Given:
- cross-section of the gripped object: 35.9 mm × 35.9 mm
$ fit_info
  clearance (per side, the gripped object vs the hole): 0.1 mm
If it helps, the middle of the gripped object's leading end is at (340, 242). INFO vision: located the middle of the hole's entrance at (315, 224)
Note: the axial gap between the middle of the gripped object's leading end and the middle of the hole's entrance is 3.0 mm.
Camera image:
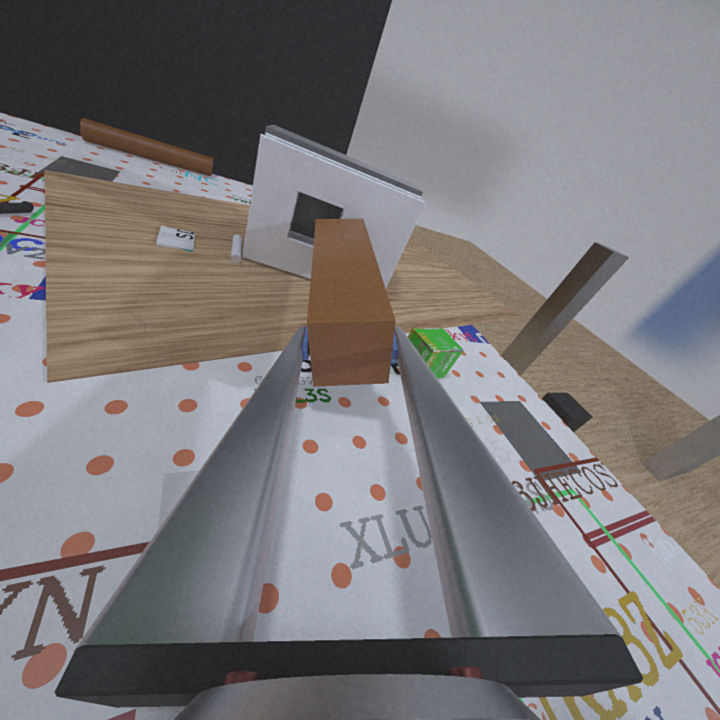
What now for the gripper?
Swing the gripped object's rear end 3 degrees to the left, pivoting on its leading end. Turn it 19 degrees clockwise, as seen from its rear end. Shift the gripped object 21.4 mm to the left and 9.0 mm nearer to the camera. Then guide it straight in.
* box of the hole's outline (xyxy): [286, 190, 344, 253]
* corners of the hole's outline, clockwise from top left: (297, 190), (344, 208), (330, 253), (286, 238)
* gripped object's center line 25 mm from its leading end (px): (341, 254)
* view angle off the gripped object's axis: 20 degrees
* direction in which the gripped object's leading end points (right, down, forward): [-0.07, -0.62, 0.78]
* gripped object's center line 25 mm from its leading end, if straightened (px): (339, 254)
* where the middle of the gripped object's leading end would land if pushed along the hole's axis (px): (340, 241)
